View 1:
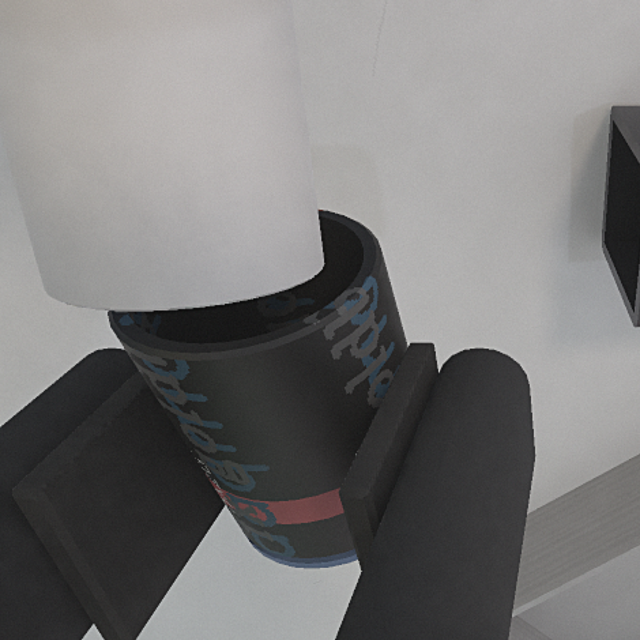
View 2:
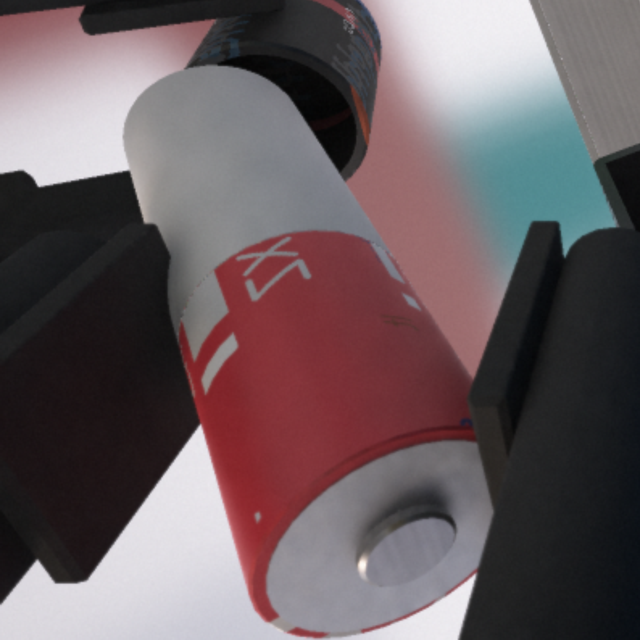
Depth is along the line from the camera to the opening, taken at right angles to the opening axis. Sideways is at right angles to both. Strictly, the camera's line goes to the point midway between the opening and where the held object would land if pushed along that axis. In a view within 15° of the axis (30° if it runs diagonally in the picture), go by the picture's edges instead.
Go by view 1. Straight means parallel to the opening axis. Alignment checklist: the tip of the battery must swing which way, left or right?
right
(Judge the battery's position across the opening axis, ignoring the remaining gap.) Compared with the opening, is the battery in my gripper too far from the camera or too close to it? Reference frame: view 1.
It's too close to the camera.
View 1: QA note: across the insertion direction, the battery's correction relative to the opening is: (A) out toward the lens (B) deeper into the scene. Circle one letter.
B
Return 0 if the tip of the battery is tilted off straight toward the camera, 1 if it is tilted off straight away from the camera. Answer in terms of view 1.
0
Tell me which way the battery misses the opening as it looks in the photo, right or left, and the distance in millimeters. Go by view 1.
Left, 3.7 millimeters
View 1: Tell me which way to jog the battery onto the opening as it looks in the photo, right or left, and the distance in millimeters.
Right, 3.7 millimeters
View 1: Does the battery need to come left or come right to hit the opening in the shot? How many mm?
Right, 3.7 mm
